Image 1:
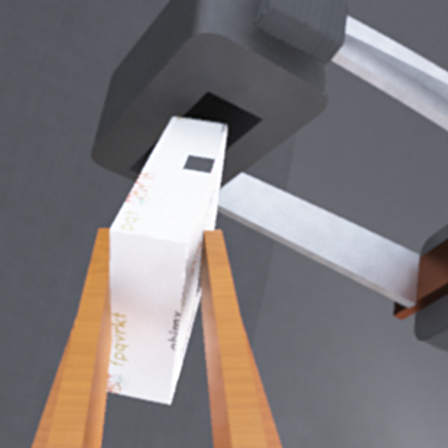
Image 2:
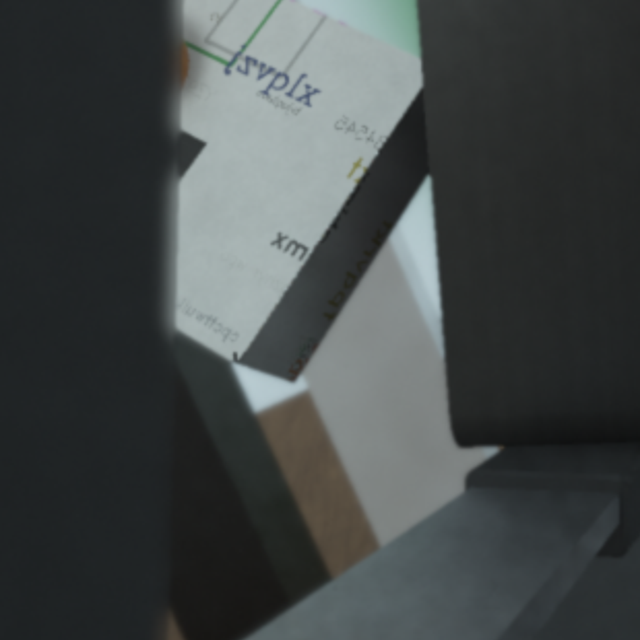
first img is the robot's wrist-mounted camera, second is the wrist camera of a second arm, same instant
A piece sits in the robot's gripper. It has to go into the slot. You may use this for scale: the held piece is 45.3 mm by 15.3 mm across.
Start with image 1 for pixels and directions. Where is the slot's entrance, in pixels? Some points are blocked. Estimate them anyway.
(191, 146)

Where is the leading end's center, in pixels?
(192, 192)

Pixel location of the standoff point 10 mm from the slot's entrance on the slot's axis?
(187, 172)

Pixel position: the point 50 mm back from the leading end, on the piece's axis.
(155, 292)

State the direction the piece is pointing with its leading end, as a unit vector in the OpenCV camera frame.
[0.19, -0.49, 0.85]

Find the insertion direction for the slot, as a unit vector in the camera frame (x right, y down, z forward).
[0.14, -0.85, 0.50]

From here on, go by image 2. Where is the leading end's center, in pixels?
(365, 224)

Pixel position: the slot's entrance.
(476, 203)

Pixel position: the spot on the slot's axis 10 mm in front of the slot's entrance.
(405, 207)

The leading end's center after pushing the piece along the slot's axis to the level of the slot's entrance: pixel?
(470, 219)

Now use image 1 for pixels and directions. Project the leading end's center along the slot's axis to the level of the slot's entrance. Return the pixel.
(198, 152)

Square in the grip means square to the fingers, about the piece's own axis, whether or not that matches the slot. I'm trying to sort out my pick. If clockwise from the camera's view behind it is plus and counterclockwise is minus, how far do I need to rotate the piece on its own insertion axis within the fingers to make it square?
-3.2°

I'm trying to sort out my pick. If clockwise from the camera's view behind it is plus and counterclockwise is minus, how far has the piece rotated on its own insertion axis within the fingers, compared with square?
3.2°

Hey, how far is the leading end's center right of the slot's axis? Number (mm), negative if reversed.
+2.4

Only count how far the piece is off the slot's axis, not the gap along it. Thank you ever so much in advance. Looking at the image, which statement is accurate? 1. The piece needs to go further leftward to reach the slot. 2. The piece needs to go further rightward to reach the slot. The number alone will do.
1

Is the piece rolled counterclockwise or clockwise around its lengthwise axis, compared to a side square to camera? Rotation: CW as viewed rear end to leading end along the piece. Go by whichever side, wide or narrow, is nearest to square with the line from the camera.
counterclockwise

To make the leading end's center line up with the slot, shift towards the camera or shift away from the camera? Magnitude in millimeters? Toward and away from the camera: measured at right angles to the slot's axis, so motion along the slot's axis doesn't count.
towards, 2.8 mm

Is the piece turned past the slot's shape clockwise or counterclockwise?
counterclockwise

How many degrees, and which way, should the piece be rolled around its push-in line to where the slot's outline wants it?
30.3° clockwise.

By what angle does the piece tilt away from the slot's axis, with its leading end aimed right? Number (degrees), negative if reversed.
+6.0

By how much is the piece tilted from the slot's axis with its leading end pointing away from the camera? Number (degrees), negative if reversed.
+28.9

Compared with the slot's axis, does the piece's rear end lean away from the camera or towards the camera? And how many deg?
towards, 28.9°
